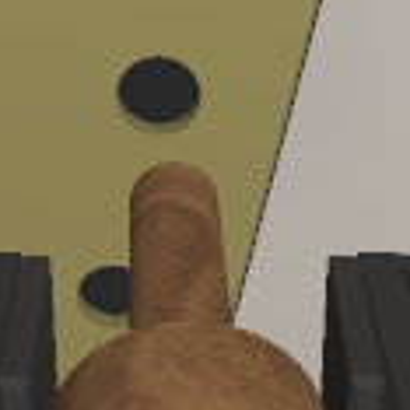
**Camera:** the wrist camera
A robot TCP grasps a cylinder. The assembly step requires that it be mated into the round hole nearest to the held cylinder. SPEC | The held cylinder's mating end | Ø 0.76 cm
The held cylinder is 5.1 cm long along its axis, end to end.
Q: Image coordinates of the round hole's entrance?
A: (158,96)
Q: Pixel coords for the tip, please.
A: (173,201)
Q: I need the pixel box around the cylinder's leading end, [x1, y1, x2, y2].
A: [130, 161, 217, 239]
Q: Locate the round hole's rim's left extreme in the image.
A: (115,94)
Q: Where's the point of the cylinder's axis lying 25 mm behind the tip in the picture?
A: (182,366)
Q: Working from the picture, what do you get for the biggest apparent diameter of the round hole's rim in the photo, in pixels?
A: 85 px
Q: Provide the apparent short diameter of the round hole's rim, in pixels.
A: 78 px
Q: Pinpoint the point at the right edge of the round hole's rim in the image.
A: (200,98)
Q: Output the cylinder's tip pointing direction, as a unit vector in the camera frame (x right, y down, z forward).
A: [-0.03, -0.47, 0.88]
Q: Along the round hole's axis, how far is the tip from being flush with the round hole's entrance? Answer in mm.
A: 12 mm
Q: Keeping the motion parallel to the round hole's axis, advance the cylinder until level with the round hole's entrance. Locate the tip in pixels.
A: (175,142)
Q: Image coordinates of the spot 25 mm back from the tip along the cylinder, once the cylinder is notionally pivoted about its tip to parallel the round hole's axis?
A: (170,366)
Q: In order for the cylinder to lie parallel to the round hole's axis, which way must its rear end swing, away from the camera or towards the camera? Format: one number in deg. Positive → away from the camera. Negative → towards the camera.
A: 0
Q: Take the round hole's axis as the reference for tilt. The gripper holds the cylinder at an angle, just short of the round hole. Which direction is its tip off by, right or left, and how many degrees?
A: Left, 2 degrees
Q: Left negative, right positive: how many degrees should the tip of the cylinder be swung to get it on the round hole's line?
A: 2°
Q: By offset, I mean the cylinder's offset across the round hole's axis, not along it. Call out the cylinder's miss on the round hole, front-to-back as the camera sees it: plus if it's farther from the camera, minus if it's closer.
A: +5 mm
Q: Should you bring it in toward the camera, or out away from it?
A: In toward the camera
